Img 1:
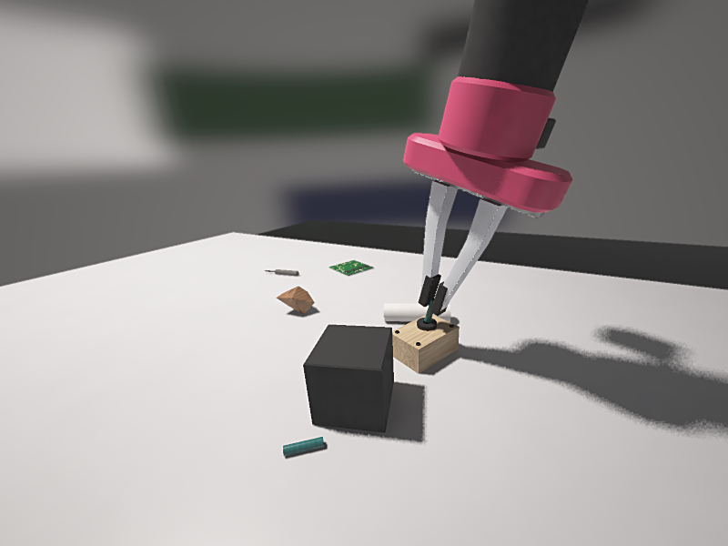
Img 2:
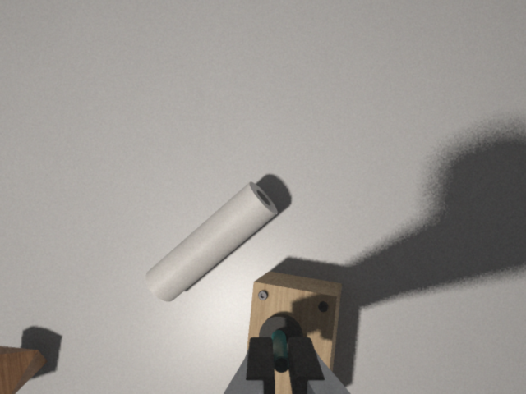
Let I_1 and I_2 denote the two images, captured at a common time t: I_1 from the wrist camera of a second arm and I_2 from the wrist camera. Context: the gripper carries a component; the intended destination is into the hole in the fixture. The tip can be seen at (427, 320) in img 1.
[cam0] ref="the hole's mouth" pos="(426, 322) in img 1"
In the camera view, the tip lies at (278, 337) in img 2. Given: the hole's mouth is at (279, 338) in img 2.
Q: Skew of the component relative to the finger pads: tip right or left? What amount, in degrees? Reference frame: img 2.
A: 0°
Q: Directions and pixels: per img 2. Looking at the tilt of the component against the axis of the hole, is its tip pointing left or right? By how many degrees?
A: left, 17°
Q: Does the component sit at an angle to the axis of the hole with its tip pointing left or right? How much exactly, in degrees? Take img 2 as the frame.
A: left, 17°
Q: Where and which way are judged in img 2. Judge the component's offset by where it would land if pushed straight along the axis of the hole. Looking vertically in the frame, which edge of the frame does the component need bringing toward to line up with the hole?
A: The bottom edge
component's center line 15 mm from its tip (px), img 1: (431, 309)
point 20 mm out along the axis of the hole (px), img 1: (427, 304)
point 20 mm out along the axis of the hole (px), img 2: (267, 356)
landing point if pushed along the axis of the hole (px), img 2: (279, 336)
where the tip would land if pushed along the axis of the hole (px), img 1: (427, 321)
